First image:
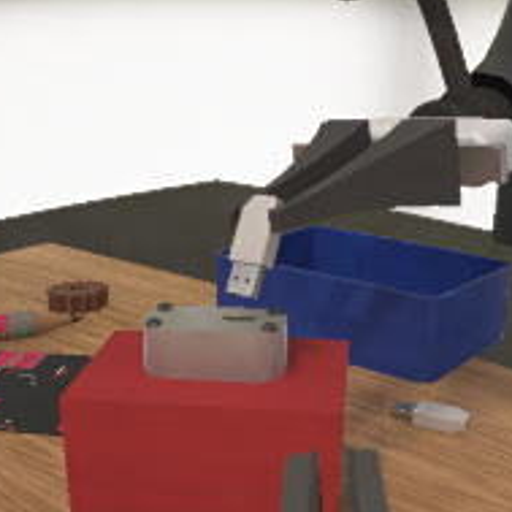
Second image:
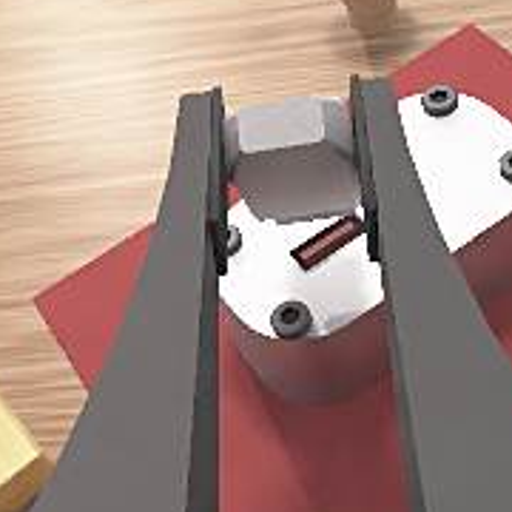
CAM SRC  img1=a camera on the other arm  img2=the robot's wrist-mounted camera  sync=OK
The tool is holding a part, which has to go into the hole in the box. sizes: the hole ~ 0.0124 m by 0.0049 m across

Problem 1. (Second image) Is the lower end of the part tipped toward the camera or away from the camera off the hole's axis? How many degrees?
Away, 25°

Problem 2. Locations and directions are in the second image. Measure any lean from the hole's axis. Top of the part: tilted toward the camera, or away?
Toward

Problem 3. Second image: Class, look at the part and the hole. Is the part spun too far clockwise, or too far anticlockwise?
clockwise
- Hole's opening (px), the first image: [238, 318]
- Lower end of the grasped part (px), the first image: [241, 295]
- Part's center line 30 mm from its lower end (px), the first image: [262, 218]
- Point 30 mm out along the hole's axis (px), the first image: [239, 241]
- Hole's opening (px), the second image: [329, 240]
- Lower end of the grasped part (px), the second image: [315, 206]
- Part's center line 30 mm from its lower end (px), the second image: [289, 145]
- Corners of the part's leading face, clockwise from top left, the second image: [273, 197], [353, 185], [357, 214], [276, 226]
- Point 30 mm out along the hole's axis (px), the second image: [294, 105]
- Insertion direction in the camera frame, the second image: [0.19, 0.67, 0.72]
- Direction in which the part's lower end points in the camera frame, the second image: [0.13, 0.30, 0.95]
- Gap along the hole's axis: 0.9 cm
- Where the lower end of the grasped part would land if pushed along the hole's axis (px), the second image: [325, 243]
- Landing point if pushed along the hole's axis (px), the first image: [241, 318]

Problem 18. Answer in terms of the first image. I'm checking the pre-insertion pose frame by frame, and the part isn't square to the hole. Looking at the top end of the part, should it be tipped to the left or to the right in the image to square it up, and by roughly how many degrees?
To the left, about 14°

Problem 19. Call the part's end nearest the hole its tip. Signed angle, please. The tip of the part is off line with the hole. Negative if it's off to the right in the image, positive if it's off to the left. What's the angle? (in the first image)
14°
